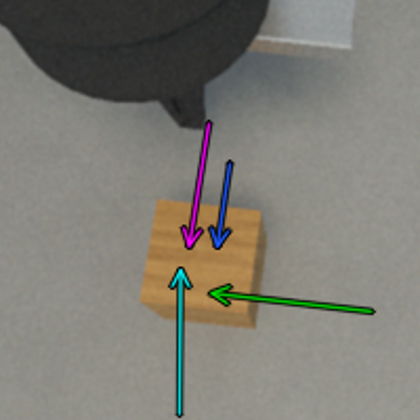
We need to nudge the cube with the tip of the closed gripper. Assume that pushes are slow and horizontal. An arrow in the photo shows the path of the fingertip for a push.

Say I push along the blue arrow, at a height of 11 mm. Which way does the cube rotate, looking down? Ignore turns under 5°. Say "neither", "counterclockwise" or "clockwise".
neither
